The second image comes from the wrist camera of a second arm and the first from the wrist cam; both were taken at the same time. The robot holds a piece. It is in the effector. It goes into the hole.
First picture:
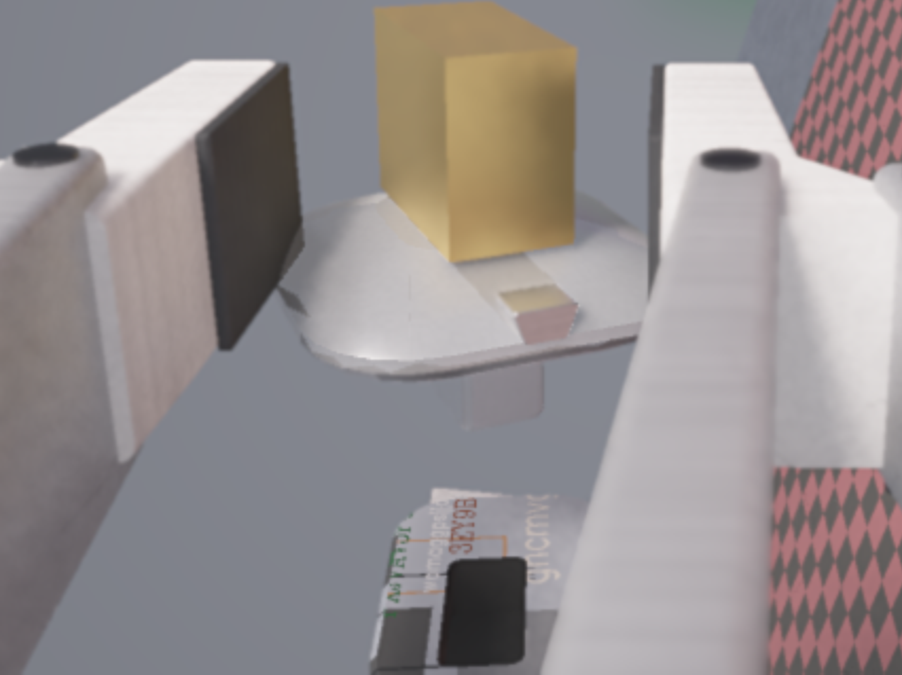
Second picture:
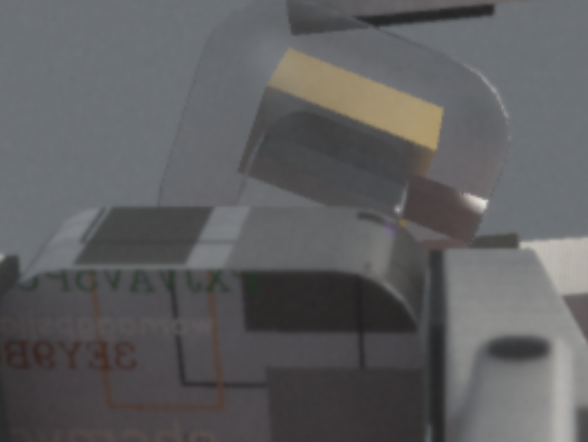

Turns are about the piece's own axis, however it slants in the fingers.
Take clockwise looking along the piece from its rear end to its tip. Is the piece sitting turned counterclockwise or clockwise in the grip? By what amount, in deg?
Counterclockwise, 27.2 degrees
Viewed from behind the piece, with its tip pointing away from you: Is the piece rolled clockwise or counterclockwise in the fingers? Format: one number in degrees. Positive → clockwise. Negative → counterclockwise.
-27.2
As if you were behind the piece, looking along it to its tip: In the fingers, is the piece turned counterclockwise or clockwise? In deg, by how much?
Counterclockwise, 27.2 degrees
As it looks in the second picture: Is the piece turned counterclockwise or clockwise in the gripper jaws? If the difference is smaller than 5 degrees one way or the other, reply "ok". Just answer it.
Clockwise
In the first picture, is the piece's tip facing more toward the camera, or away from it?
Away
